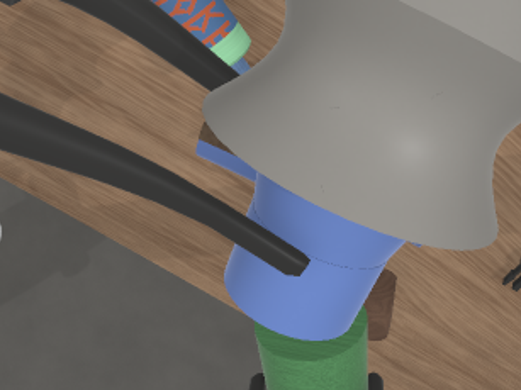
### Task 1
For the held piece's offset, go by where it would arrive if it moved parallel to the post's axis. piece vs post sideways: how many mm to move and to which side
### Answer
3.7 mm, right

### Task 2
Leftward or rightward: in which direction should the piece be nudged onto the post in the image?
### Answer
Rightward

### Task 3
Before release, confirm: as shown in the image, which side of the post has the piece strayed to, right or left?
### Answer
Left

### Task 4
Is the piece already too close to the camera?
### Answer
No

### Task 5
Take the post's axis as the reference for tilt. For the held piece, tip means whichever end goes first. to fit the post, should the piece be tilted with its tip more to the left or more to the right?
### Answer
right

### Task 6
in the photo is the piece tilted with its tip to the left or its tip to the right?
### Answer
left

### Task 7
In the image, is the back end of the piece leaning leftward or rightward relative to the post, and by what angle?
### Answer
Rightward, 27°

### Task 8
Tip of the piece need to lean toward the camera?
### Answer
No
